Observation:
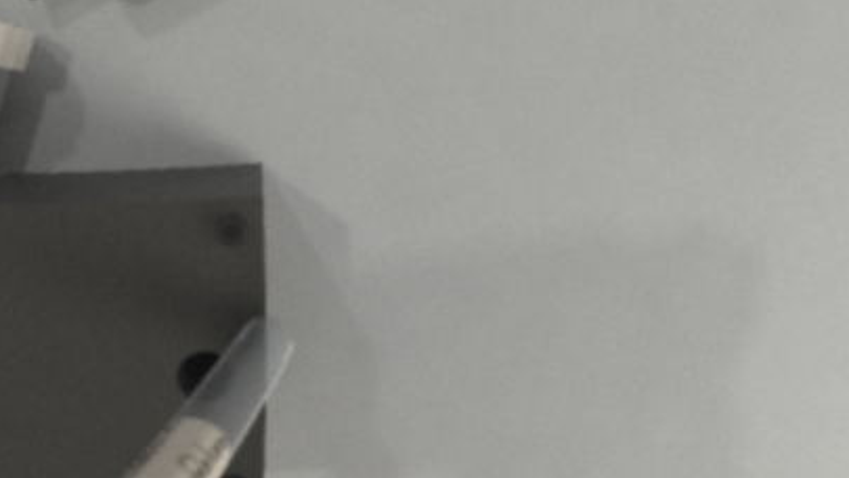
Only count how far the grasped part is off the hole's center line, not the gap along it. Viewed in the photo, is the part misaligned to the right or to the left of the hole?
Right
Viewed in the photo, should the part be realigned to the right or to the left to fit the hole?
Left
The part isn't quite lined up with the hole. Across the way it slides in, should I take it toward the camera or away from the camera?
away
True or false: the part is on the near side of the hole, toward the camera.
True
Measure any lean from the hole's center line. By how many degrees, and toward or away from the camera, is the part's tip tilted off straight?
7 degrees, toward the camera.
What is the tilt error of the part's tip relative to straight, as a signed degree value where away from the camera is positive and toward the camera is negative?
-7°
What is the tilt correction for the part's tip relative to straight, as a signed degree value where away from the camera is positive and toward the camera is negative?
+7°
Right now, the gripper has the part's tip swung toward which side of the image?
Right
